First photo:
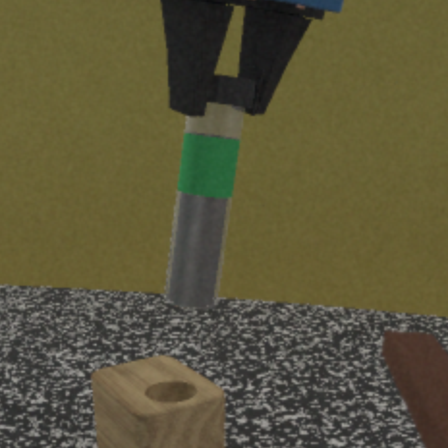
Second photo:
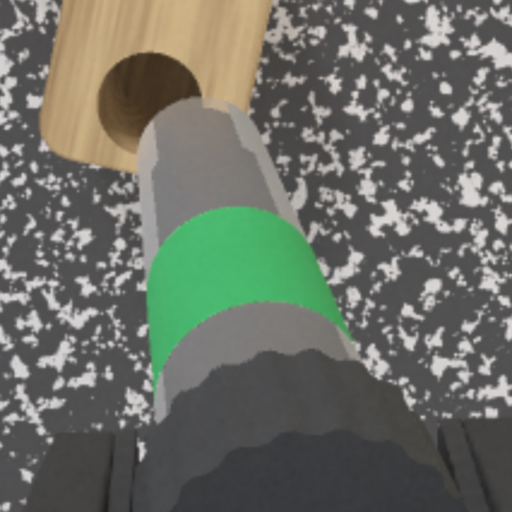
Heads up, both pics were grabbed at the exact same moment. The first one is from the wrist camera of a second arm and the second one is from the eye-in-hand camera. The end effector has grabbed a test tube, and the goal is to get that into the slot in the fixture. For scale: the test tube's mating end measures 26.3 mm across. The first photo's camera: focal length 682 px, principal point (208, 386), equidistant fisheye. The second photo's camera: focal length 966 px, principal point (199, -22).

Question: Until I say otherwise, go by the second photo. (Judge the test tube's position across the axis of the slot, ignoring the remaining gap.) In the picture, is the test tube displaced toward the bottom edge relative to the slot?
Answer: Yes
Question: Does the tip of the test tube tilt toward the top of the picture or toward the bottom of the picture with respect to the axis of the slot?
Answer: up
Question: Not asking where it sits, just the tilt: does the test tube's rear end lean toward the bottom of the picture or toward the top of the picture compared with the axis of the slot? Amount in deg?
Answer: down, 5.6 degrees
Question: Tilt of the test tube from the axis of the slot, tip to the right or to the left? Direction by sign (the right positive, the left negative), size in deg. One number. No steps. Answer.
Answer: -6.2
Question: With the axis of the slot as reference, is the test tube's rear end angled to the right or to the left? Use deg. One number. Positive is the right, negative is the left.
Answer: +6.2
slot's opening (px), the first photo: (171, 391)
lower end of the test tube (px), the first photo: (190, 302)
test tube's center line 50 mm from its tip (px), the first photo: (203, 203)
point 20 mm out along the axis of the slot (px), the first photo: (169, 354)
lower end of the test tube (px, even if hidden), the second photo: (200, 156)
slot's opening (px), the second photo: (149, 104)
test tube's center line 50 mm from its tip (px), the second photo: (229, 272)
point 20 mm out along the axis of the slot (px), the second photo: (143, 123)
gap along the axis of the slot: 44.4 mm
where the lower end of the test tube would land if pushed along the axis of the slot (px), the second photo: (203, 109)
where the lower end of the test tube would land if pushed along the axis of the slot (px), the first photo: (192, 384)
